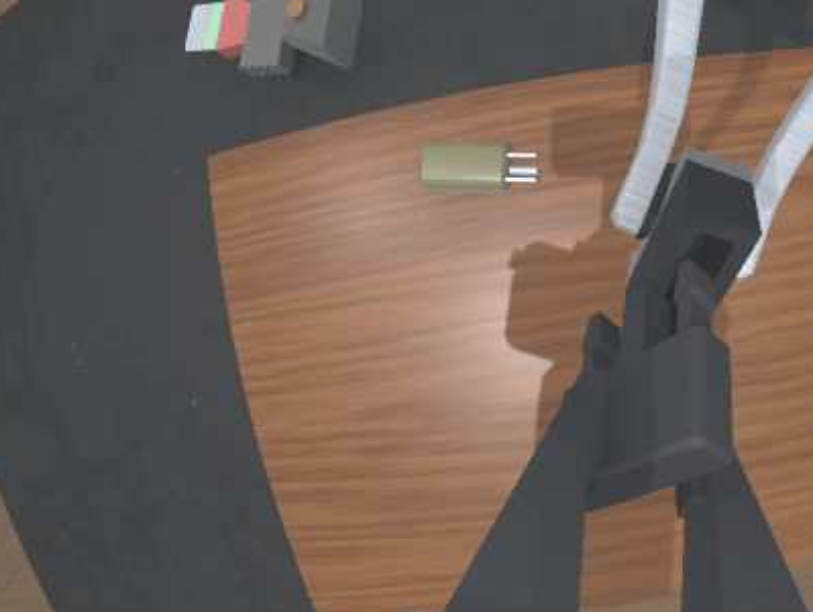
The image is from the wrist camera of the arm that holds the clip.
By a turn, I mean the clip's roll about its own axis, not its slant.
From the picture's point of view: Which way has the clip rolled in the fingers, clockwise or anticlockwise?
clockwise

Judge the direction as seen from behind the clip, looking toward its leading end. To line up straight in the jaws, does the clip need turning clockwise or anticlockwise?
anticlockwise

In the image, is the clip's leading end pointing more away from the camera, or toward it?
away

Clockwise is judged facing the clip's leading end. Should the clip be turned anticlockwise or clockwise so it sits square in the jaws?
clockwise

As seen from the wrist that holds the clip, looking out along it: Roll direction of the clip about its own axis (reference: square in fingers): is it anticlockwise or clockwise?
clockwise
